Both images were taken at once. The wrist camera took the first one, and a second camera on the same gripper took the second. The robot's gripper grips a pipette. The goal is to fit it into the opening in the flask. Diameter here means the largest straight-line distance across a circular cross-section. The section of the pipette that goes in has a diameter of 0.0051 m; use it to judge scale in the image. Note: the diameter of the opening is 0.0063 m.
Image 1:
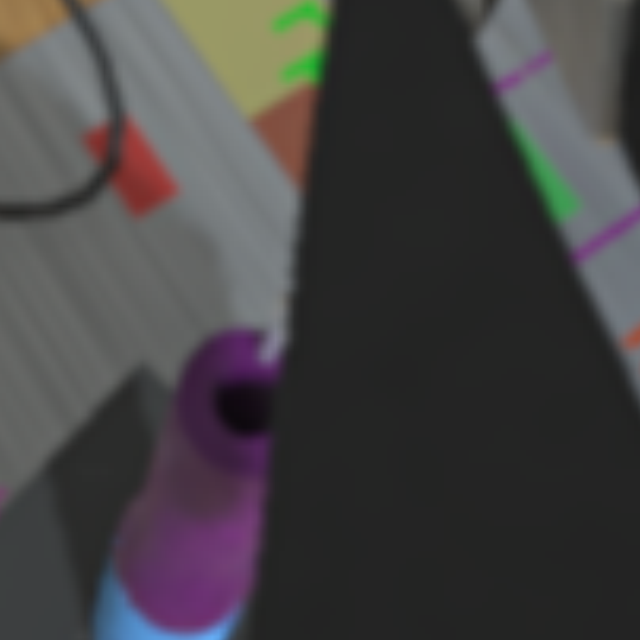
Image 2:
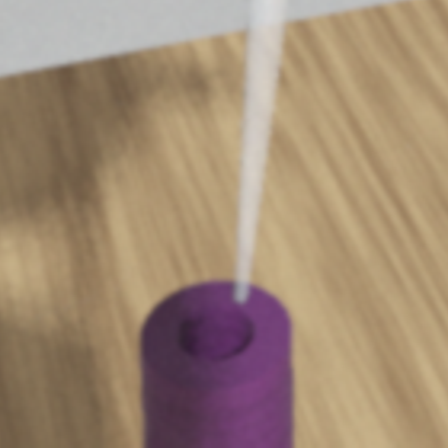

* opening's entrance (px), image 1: (247,400)
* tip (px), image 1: (264,355)
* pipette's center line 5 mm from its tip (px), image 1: (276,333)
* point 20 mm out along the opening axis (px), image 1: (272,339)
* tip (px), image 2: (240,298)
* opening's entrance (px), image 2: (216,332)
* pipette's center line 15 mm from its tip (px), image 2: (256,128)
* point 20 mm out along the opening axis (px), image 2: (210,115)
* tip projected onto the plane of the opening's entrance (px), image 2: (240,300)
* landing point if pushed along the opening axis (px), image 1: (264,356)

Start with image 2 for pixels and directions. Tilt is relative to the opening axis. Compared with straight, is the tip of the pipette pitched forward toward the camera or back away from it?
The tip is pitched forward toward the camera.

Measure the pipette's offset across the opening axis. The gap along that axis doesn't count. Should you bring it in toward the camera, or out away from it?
In toward the camera

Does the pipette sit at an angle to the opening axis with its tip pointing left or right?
left
